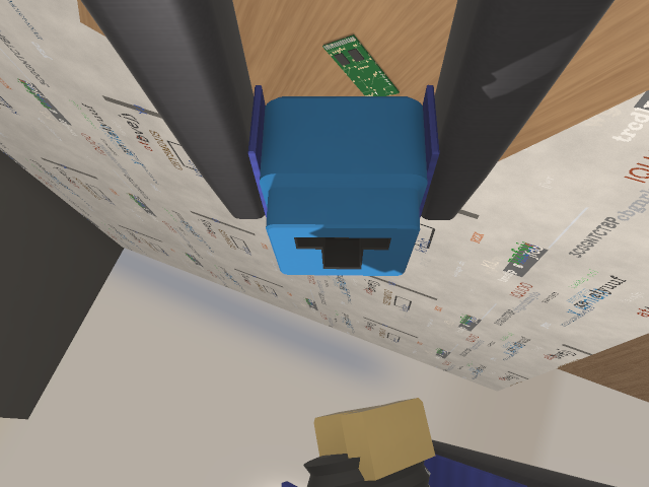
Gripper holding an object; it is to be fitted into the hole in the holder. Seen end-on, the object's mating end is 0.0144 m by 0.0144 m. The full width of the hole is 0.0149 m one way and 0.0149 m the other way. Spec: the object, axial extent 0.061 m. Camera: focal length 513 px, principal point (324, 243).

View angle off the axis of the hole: 70°
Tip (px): (357, 409)
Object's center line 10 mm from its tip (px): (371, 478)
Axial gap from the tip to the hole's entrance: 0.025 m
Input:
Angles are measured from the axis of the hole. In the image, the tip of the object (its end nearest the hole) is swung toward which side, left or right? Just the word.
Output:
left
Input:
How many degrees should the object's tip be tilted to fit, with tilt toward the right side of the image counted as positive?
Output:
12°
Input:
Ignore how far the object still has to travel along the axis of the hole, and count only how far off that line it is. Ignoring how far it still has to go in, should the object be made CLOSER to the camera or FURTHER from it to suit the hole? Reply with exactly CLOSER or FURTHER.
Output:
CLOSER
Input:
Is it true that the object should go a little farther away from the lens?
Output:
No
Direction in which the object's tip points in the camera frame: [-0.19, -0.94, 0.28]
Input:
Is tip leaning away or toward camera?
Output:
toward
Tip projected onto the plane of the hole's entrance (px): (357, 256)
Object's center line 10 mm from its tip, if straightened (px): (358, 480)
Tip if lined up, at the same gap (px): (341, 409)
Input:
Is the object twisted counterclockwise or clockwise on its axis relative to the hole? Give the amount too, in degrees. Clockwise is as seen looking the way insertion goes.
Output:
Clockwise, 46°
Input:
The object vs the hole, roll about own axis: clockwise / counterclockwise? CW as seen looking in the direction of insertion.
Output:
Clockwise
